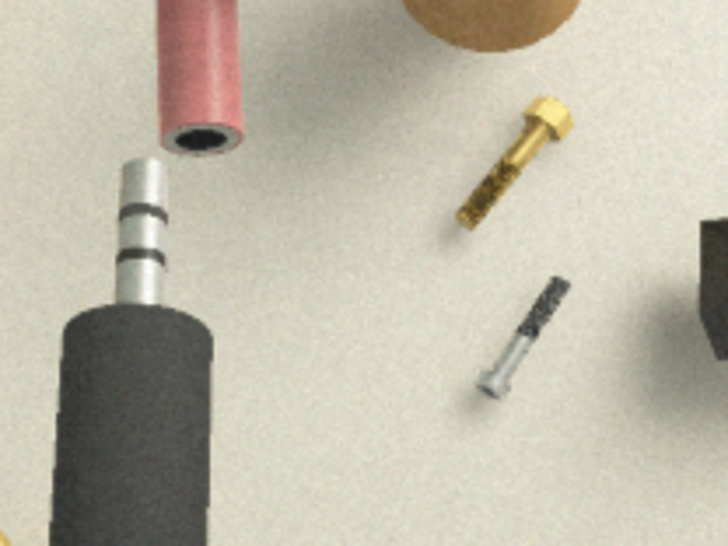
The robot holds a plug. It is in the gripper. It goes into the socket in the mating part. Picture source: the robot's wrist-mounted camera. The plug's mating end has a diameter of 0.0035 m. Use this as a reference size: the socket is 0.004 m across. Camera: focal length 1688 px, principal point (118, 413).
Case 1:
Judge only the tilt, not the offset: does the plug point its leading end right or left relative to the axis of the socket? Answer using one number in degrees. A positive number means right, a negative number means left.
3
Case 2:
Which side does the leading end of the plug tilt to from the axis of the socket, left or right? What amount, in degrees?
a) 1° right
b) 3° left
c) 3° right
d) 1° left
c
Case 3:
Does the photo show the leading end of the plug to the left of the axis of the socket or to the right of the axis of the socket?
Left
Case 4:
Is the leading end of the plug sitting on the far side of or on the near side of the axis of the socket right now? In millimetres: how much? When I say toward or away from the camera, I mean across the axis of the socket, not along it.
Near side, 7 mm
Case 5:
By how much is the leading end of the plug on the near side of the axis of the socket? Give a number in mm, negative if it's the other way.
7
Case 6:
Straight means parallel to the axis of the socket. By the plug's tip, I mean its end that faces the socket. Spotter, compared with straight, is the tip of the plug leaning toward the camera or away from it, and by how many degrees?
Away from the camera, 9°
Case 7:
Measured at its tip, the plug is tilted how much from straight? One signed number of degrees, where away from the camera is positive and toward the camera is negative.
+9°
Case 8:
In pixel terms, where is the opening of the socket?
(201, 139)
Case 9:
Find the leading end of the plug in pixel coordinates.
(145, 165)
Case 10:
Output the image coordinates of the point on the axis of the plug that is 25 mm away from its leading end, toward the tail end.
(130, 486)
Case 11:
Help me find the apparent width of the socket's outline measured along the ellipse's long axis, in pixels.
52 px
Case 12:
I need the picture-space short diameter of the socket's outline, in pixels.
21 px
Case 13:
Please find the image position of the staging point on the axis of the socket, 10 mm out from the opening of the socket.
(204, 262)
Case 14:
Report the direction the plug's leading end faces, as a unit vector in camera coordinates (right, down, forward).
[0.04, -0.91, 0.41]
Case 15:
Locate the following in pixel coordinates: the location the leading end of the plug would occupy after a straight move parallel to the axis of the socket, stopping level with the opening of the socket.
(143, 102)
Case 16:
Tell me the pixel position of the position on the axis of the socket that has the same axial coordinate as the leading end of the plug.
(202, 199)
